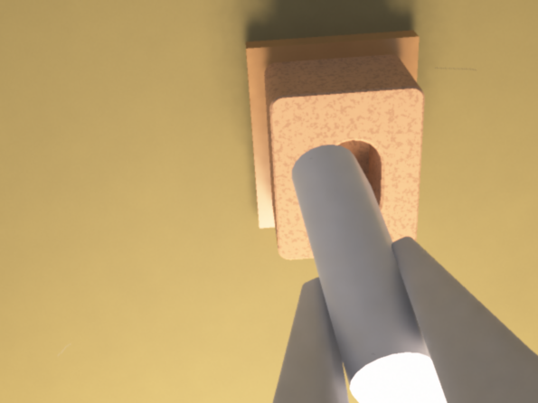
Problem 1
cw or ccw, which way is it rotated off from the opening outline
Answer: ccw
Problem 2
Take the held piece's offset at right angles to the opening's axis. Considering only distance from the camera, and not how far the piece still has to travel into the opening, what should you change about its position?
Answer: Move it farther from the camera
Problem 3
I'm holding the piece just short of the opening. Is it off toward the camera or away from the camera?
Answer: It's off toward the camera.
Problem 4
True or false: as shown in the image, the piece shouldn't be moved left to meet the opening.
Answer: True
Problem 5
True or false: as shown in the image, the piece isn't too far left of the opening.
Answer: False
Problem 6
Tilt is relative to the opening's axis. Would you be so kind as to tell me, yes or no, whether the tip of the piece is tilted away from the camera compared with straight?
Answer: No
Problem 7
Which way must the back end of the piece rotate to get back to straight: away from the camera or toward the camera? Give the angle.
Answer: Toward the camera, 15°
